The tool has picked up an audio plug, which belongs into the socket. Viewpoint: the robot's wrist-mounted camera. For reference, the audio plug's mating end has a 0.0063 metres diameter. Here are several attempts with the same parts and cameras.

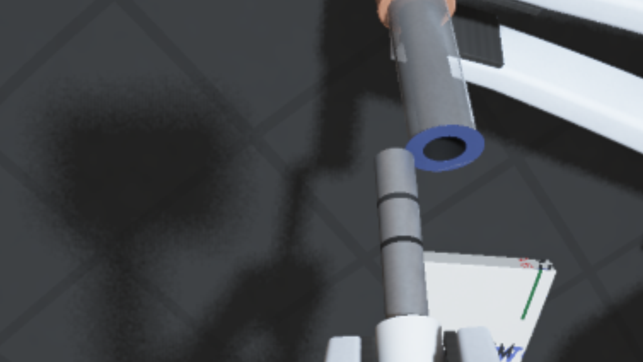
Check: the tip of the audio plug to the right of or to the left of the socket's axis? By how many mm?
8.2 mm left

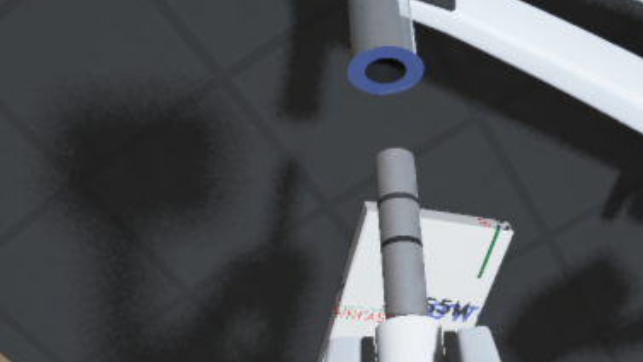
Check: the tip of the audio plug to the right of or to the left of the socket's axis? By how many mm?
0.0 mm
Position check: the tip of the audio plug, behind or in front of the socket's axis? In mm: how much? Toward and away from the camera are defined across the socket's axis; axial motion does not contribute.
0.0 mm

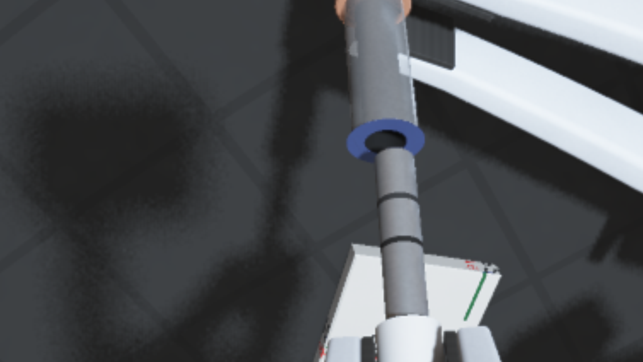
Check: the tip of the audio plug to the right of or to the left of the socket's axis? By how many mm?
1.1 mm right
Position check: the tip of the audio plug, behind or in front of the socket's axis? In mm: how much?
3.4 mm in front
